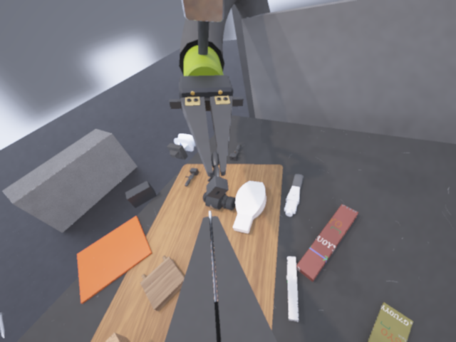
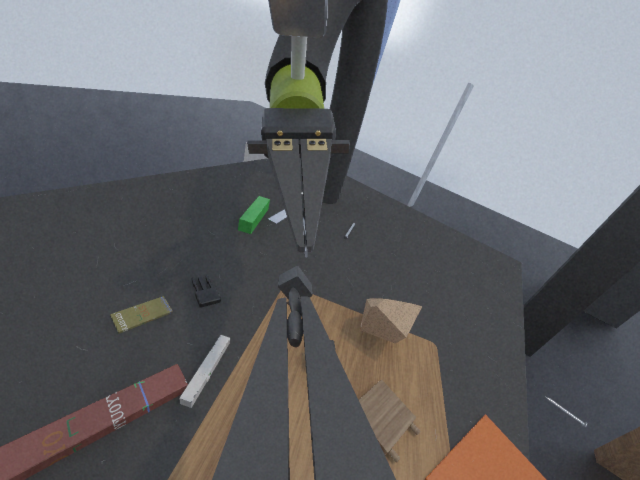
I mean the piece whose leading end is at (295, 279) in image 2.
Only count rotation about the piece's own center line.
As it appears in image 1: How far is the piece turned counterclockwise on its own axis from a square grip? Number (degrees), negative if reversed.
-30

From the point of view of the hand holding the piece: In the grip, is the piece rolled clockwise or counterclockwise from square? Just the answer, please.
Counterclockwise

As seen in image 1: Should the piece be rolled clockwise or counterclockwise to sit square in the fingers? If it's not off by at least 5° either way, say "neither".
Counterclockwise
